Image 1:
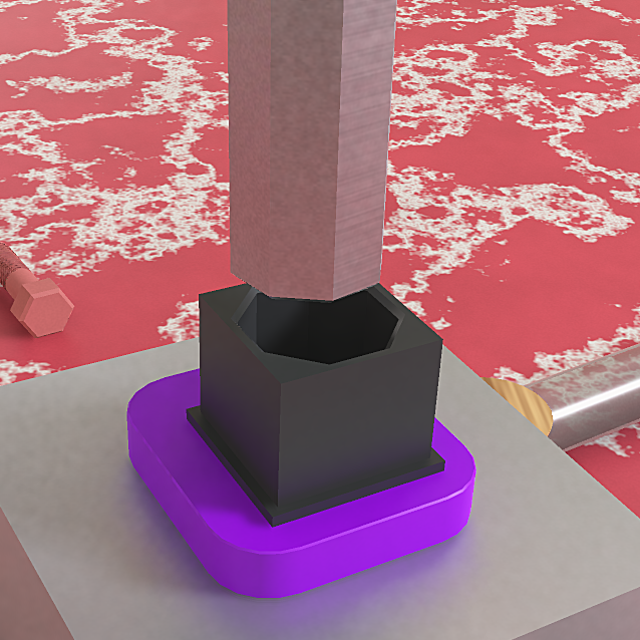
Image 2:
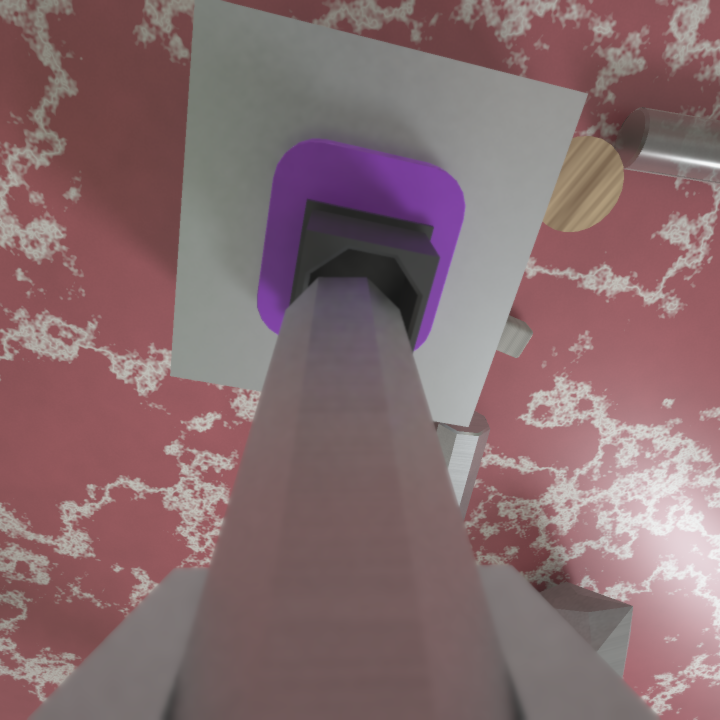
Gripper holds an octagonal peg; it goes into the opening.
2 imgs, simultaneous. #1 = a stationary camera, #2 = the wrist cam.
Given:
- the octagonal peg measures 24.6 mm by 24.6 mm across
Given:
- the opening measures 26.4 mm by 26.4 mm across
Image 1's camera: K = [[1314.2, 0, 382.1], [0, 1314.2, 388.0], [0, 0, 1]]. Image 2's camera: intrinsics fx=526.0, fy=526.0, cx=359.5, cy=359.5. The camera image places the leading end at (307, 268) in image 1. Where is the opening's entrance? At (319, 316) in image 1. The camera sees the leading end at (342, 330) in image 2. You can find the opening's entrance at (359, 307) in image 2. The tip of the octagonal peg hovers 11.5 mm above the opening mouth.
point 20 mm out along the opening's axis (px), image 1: (323, 213)
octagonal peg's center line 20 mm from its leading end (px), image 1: (310, 156)
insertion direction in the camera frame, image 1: [-0.07, 0.82, 0.56]
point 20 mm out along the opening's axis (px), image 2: (362, 340)
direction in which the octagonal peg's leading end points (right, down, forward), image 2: [-0.03, -0.41, 0.91]
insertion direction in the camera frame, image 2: [-0.03, -0.44, 0.90]
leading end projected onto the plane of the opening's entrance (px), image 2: (343, 311)
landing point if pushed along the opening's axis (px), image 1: (305, 326)

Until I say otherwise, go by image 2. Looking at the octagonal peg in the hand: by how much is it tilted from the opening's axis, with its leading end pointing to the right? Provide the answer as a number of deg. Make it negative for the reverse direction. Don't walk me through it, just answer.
-0.4

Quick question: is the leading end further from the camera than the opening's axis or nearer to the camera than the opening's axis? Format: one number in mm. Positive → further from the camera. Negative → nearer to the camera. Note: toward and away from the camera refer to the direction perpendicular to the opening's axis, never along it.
1.0

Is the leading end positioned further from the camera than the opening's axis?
yes

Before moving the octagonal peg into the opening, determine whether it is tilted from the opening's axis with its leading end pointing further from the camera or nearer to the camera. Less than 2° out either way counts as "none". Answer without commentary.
none

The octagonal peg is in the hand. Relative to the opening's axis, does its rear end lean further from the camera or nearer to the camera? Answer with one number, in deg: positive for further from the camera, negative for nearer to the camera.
-1.4

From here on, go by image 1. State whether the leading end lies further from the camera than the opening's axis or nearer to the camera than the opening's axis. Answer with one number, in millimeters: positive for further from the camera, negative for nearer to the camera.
-3.6
